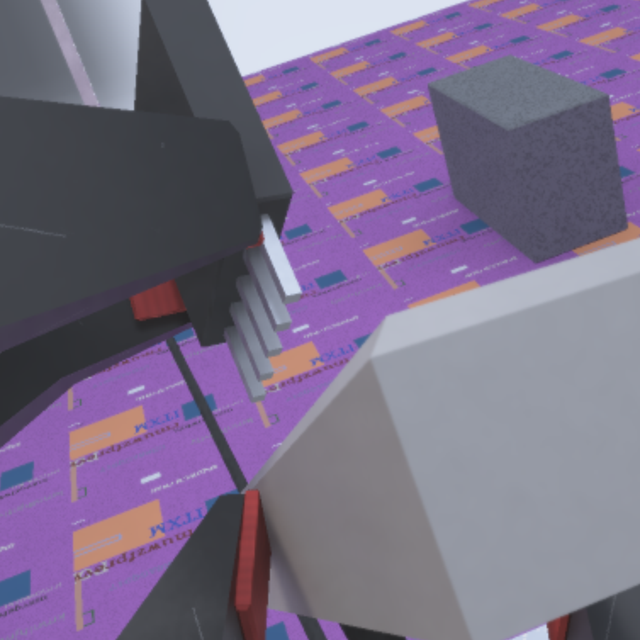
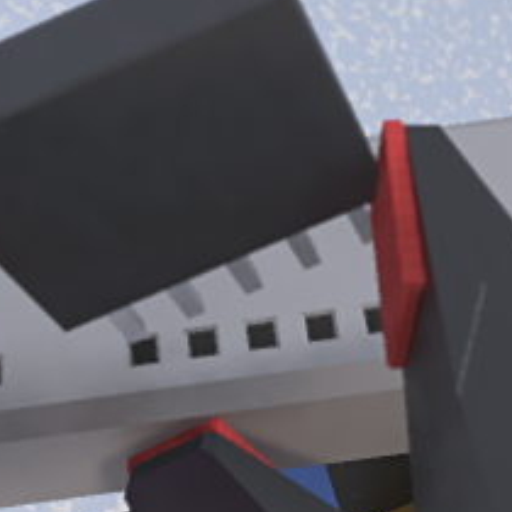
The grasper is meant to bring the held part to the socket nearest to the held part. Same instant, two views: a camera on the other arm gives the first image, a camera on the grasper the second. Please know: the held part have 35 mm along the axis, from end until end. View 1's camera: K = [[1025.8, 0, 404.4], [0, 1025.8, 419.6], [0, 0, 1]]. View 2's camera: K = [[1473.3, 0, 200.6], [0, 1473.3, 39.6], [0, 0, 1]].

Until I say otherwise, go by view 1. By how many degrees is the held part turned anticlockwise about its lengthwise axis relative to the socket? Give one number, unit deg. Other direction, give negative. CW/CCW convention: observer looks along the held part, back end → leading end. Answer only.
9

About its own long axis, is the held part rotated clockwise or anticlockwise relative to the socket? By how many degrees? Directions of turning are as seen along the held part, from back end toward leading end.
anticlockwise, 9°

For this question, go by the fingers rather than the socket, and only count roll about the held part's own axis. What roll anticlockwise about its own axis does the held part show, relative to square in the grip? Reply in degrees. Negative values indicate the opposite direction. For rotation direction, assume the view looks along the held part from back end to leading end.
15

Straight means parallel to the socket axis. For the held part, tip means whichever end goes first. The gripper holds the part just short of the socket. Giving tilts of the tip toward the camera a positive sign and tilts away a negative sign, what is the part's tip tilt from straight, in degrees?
+14°

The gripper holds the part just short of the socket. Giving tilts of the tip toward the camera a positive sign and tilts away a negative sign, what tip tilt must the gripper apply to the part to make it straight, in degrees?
-14°
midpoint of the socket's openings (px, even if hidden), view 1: [308, 441]
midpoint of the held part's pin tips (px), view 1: [274, 352]
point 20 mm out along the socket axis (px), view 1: [242, 253]
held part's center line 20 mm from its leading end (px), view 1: [207, 192]
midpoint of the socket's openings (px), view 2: [261, 334]
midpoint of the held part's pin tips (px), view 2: [252, 283]
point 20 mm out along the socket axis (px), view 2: [245, 211]
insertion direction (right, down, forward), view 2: [0.09, 0.61, 0.79]
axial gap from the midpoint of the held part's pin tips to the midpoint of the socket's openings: 9.5 mm
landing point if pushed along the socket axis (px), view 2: [259, 337]
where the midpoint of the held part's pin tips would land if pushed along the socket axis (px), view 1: [305, 442]

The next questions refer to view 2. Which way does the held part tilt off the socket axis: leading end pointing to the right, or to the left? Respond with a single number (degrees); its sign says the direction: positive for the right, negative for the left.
14
